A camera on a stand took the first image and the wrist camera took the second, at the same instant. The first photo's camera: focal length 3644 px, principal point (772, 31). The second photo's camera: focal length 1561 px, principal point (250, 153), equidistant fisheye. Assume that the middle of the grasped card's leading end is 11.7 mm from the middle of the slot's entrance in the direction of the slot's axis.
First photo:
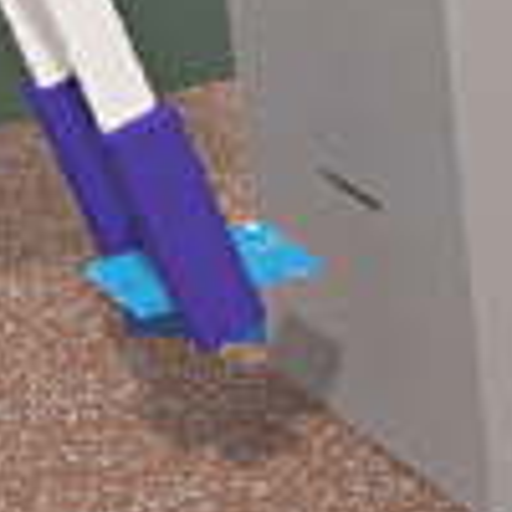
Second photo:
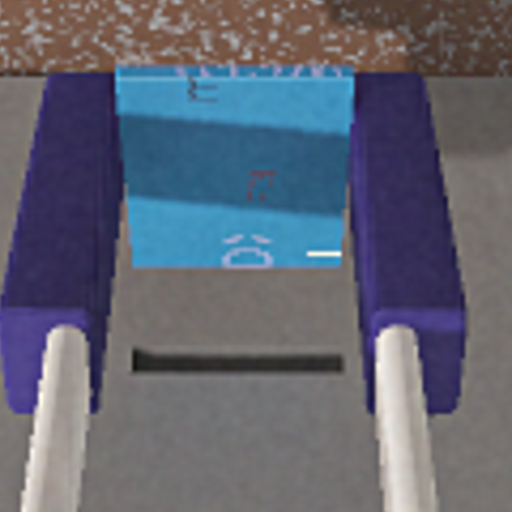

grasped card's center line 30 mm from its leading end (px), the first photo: (123, 288)

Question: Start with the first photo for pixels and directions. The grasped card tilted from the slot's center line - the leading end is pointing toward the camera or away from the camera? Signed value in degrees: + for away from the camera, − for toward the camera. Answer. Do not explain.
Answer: 0
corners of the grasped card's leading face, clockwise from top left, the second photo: (134, 252), (339, 252), (340, 266), (133, 266)

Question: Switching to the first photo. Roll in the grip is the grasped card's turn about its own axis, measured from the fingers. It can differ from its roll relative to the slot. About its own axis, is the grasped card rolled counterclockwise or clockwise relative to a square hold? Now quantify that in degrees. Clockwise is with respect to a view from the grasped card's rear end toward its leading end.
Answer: 0°

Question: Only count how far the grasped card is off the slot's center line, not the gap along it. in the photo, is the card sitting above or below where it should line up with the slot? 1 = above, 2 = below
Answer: 2
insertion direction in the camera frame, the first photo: [0.85, -0.21, 0.47]
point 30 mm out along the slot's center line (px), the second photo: (235, 205)

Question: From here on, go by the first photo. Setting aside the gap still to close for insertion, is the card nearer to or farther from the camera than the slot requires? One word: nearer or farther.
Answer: farther
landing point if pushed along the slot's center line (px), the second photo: (237, 316)
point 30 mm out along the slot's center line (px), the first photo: (184, 235)
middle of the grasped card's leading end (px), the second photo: (236, 259)
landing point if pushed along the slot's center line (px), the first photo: (353, 228)
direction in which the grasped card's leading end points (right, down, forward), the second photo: [0.00, 0.64, 0.76]
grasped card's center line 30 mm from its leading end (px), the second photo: (234, 84)
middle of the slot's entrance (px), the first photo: (349, 193)
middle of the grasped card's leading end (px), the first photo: (290, 245)
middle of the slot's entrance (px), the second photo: (237, 360)
